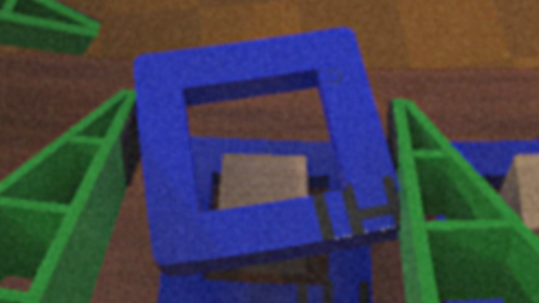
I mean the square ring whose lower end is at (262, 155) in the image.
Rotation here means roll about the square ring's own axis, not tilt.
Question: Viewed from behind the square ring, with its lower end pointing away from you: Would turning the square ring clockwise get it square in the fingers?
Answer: Yes
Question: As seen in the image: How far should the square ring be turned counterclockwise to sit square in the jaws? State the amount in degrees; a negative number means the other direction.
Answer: -13
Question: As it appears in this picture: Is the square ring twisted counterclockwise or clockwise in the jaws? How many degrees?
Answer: Counterclockwise, 13°
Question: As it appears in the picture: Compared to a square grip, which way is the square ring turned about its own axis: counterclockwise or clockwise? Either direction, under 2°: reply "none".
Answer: Counterclockwise
